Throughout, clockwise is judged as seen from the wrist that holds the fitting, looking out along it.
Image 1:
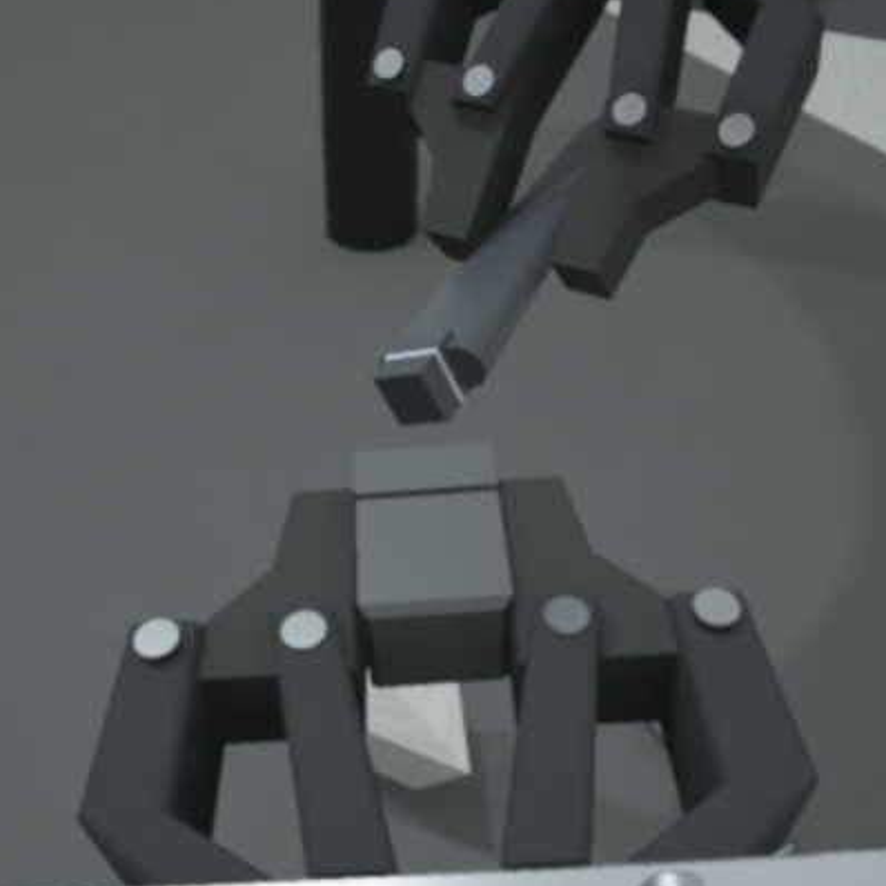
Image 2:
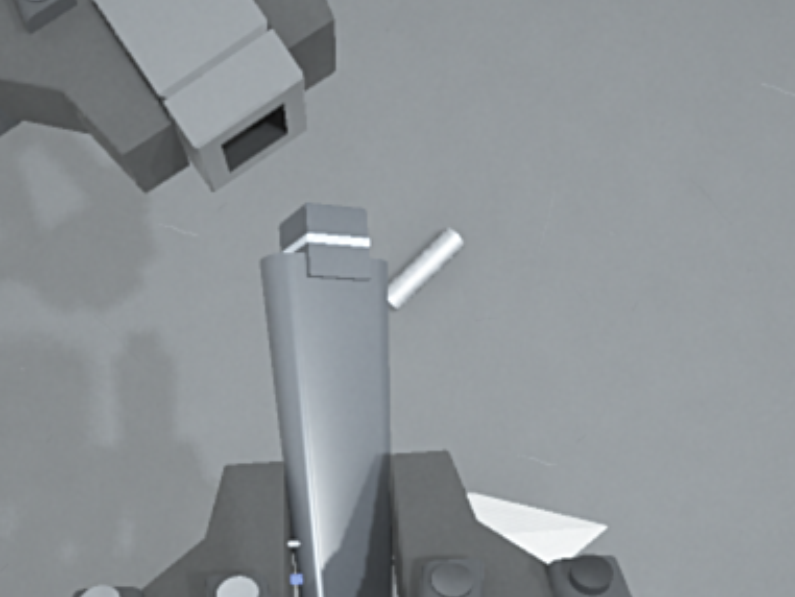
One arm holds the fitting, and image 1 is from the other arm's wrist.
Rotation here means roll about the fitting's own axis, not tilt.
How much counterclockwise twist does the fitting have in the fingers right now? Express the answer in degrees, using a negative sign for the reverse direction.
-27
